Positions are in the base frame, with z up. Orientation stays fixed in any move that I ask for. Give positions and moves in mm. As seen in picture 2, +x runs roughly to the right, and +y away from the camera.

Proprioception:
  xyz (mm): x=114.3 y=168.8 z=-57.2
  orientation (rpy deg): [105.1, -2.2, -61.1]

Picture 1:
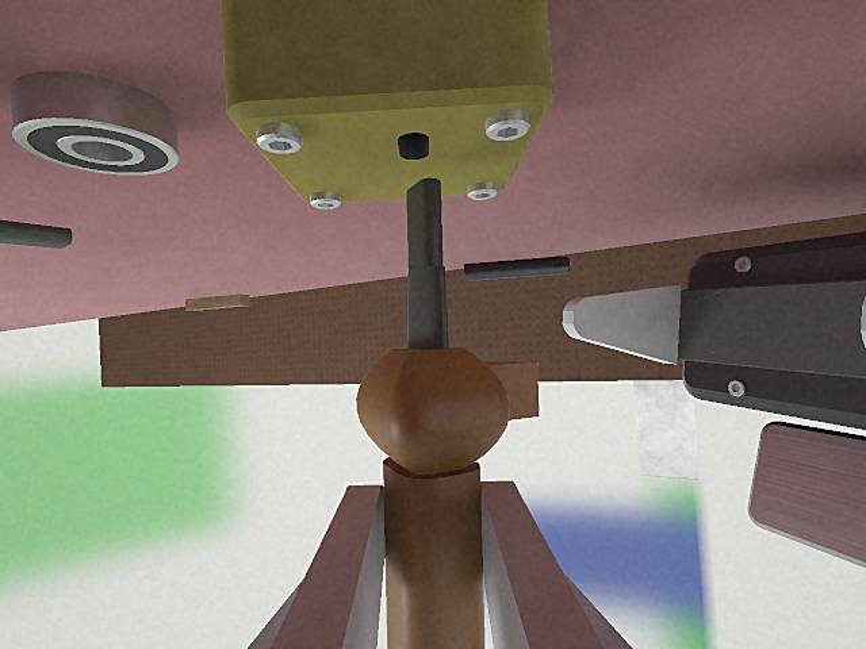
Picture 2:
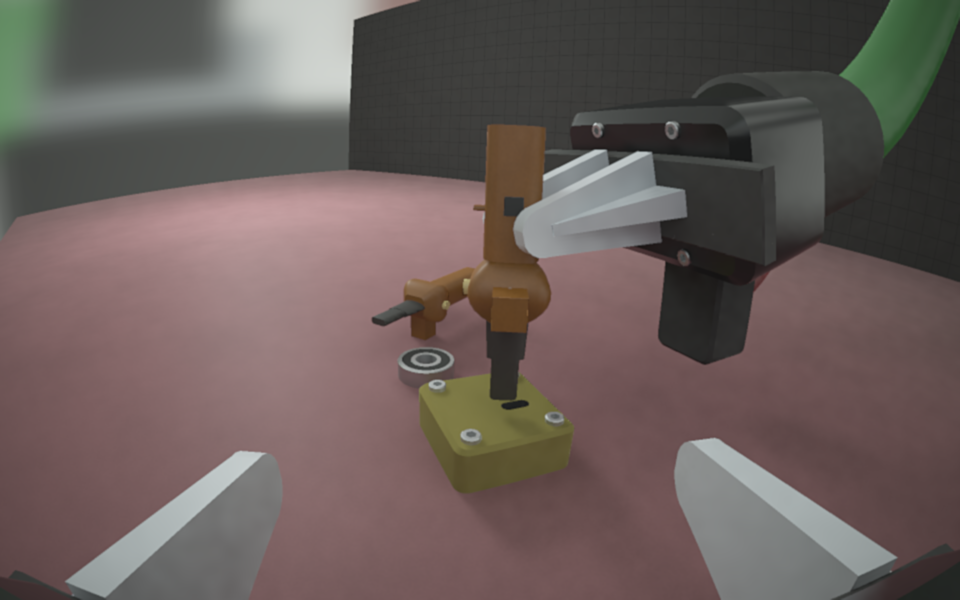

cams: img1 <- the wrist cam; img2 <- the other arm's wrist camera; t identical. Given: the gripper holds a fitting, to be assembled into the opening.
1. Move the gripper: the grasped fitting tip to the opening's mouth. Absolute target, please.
x=118.1 y=172.1 z=-61.2
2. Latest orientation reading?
[105.1, -2.2, -61.1]
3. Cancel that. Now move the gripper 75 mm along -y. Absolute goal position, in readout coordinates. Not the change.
x=114.3 y=93.8 z=-57.2
